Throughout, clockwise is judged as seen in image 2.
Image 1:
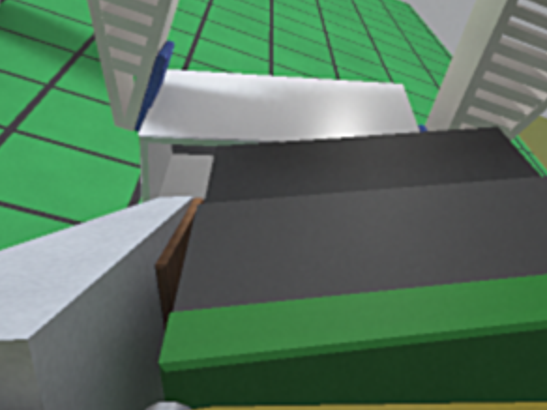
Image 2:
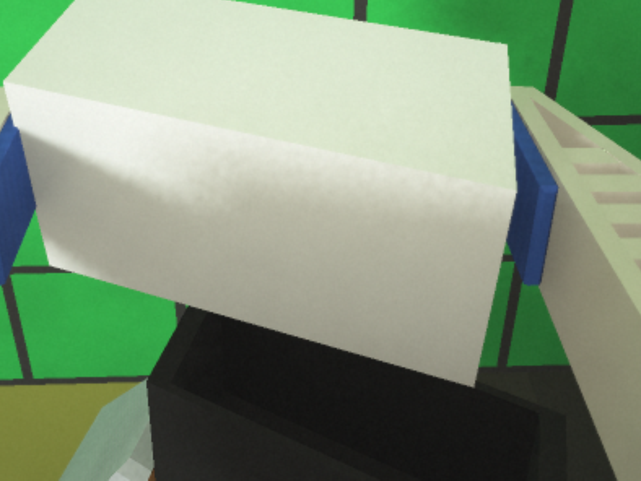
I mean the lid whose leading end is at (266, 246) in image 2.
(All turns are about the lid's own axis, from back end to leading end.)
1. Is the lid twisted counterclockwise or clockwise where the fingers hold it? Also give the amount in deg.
Clockwise, 16 degrees
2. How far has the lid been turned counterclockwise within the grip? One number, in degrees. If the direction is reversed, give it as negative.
-16
